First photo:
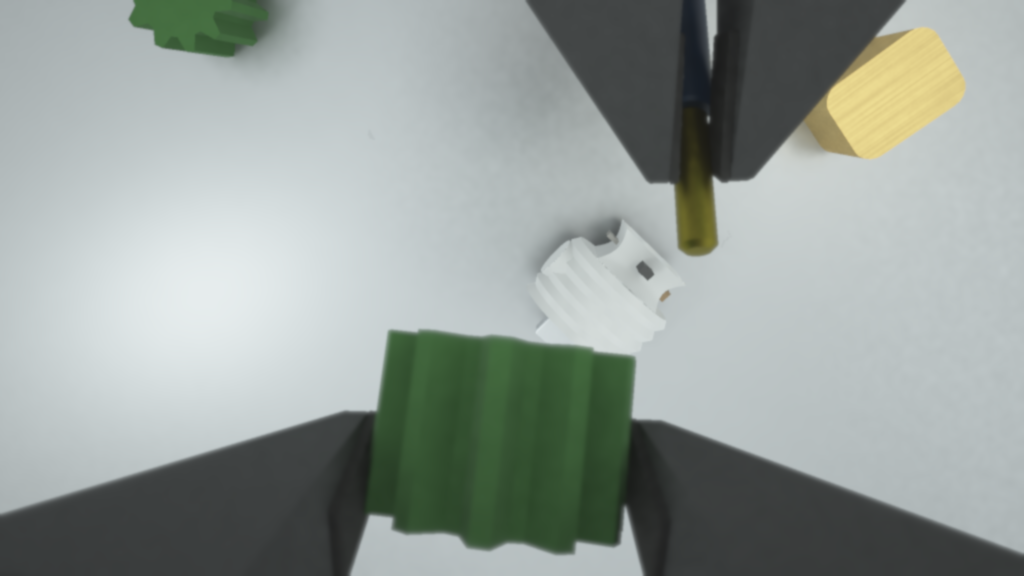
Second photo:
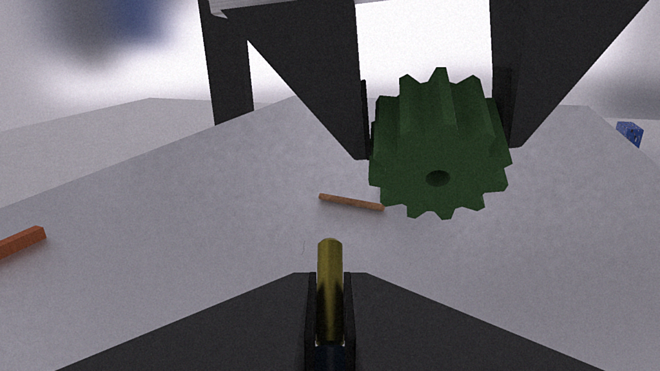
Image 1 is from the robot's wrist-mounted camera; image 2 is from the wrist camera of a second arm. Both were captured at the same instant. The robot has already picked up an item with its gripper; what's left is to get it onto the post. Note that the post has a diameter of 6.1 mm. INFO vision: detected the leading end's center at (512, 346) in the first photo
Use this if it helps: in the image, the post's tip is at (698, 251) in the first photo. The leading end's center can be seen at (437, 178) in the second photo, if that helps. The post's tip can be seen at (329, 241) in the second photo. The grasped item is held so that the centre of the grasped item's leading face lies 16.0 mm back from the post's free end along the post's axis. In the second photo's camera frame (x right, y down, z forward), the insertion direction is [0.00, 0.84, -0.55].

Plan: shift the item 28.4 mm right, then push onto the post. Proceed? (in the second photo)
Not yet. That move goes the wrong way. Swing the item's back end 4° left and 9° towards the camera, pivoting on its leading end. Move the item 28.4 mm left. Then push it straight on.
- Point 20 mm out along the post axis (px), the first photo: (707, 380)
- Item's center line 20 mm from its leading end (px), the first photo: (497, 487)
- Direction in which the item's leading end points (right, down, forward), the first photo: [0.11, -0.98, 0.16]
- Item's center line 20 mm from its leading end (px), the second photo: (432, 128)
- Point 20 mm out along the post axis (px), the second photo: (329, 174)
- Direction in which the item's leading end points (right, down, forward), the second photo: [-0.10, 0.74, -0.66]
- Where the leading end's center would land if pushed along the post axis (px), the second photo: (447, 234)
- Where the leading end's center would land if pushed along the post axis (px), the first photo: (515, 245)
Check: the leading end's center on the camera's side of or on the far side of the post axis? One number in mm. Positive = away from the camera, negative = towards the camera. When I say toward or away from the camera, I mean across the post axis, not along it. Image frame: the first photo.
-5.3
